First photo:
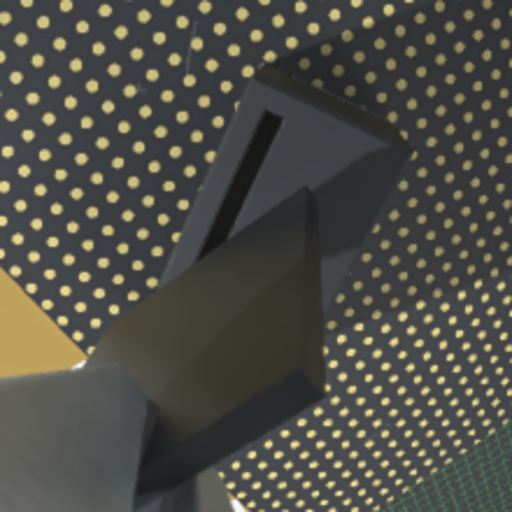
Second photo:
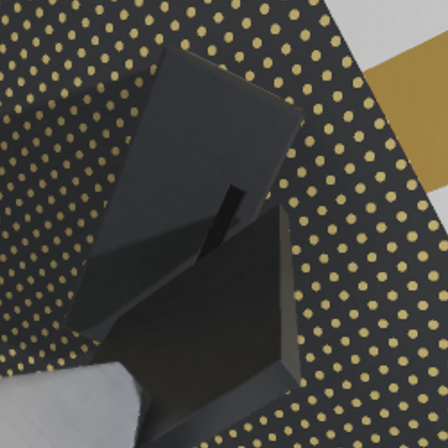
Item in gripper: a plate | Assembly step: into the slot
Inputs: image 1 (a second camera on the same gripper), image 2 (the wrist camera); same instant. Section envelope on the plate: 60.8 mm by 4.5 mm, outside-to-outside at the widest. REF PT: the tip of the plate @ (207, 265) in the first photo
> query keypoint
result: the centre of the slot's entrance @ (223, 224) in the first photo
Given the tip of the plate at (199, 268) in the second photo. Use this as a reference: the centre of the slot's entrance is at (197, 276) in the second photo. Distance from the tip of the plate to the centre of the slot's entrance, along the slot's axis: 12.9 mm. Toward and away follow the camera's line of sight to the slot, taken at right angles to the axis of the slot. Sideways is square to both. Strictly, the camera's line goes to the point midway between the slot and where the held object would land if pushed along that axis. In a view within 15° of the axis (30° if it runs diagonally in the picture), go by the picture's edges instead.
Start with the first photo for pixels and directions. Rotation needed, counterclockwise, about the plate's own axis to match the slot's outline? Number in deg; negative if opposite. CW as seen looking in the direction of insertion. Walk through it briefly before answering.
Across its leading end, its midline runs from (201, 258) to (213, 272)
Matched to the slot, that would run from (199, 261) to (216, 269)
So it's rolled about 29° clockwise
=> 29

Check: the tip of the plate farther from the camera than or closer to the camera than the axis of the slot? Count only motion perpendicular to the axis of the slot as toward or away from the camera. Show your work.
The first photo: leading end at (207, 265), slot at (223, 224)
The second photo: leading end at (199, 268), slot at (197, 276)
Let g be the gap along the axis, d the offset away from the first photo's camera, and s the offset to the right in the first photo
s ≈ 0.4 mm
In the first photo it looks 10.5 mm out along the axis: 0.29 g + 0.96 d = 10.5
In the second photo it looks -2.2 mm out along the axis: 0.34 g - 0.94 d - 0.02 s = -2.2
Solving: g = 13.0 mm, d = 7.0 mm
=> Farther
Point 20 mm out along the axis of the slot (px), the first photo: (213, 247)
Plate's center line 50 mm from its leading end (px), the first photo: (169, 355)
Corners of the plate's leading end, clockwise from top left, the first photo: (108, 326), (306, 184), (317, 199), (120, 339)
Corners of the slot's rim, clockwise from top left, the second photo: (229, 185), (244, 192), (169, 355), (155, 349)
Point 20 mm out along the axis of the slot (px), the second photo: (188, 298)
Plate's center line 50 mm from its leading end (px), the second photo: (170, 343)
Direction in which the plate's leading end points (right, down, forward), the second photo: [0.05, -0.39, 0.92]
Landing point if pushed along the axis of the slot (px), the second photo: (204, 256)
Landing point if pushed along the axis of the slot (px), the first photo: (214, 249)

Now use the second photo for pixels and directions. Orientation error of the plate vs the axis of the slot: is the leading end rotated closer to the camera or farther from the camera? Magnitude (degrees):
Closer, 1°

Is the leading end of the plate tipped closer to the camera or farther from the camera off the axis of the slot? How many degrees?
Closer, 1°
